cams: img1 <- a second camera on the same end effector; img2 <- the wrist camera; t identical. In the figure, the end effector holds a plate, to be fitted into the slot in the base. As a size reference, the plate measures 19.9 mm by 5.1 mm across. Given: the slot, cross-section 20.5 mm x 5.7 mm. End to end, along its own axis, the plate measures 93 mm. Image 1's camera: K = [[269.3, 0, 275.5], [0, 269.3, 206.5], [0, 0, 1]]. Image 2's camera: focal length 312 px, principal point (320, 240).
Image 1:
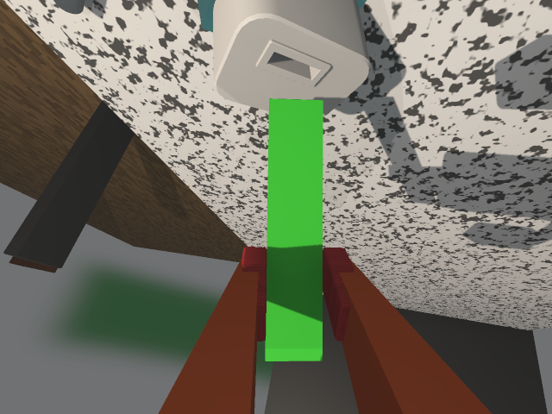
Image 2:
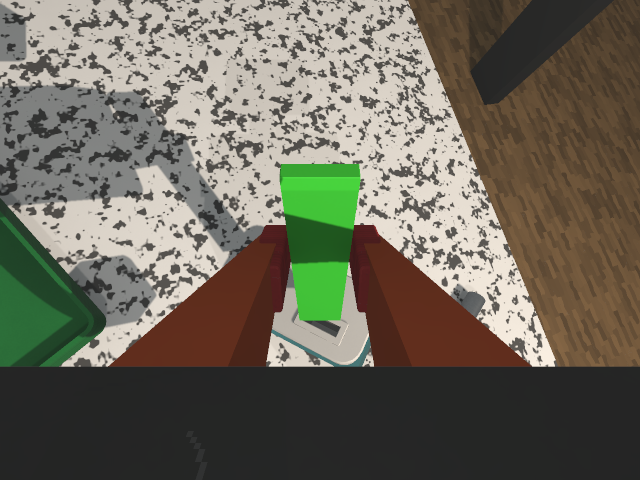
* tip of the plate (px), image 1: (295, 102)
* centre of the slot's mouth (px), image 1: (294, 67)
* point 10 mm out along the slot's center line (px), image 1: (296, 88)
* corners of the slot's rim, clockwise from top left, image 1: (274, 52), (319, 70), (311, 80), (267, 63)
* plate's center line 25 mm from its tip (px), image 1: (294, 167)
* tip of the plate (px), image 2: (319, 315)
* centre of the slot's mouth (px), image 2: (320, 323)
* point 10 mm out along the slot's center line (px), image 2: (319, 320)
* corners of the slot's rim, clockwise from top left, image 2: (306, 309), (340, 326), (335, 336), (301, 319)
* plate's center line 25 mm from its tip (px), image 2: (319, 293)
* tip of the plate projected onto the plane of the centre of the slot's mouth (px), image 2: (322, 320)
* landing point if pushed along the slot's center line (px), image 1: (291, 70)

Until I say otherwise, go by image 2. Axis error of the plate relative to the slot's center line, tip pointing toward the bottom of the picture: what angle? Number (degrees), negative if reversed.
13

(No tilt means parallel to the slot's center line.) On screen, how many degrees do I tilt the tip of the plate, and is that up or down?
13°, up

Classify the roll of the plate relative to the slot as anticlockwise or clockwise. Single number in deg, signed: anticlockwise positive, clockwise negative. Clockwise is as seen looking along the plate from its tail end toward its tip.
27

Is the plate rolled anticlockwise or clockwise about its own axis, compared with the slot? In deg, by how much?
27 degrees anticlockwise

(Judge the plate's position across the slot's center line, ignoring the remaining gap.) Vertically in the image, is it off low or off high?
High

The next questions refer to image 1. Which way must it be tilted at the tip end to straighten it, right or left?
left

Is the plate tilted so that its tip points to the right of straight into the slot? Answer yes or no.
yes
